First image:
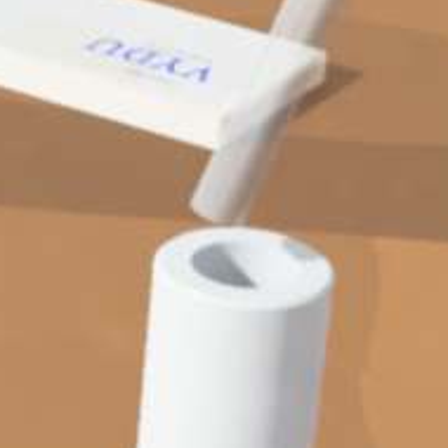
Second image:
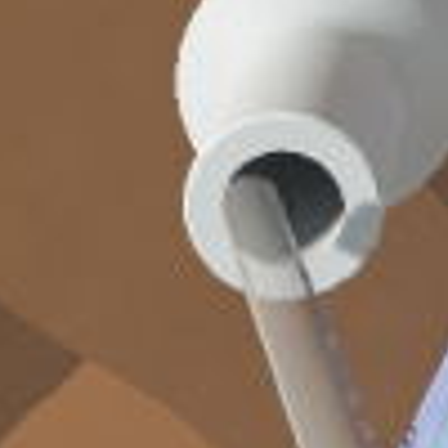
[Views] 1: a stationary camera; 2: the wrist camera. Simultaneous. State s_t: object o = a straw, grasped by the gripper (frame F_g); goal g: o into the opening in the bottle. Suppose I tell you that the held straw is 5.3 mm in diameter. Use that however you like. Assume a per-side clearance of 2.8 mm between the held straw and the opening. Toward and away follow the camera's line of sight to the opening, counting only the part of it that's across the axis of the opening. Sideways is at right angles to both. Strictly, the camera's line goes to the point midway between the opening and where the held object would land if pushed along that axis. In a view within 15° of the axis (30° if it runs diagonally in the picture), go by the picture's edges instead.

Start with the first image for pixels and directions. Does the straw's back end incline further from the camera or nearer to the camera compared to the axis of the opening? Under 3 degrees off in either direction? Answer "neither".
Further

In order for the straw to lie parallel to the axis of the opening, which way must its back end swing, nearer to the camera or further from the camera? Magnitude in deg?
Nearer, 7.6 degrees

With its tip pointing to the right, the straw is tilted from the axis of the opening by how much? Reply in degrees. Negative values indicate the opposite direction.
-18.8

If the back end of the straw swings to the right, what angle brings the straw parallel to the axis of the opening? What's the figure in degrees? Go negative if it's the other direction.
-18.8
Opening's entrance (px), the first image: (245, 264)
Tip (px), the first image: (215, 214)
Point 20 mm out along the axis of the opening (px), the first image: (264, 76)
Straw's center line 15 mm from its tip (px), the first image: (279, 79)
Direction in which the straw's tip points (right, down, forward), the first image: [-0.41, 0.84, 0.35]
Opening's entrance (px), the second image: (283, 209)
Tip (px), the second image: (248, 202)
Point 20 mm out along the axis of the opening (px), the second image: (258, 290)
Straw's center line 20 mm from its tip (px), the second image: (292, 327)
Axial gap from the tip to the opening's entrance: 5.4 mm
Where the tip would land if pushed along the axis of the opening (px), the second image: (255, 183)
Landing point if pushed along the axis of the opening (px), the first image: (210, 264)

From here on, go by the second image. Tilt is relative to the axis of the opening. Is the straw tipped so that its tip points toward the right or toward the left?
Its tip points toward the left.

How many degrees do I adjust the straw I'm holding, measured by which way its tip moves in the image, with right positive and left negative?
19.3°
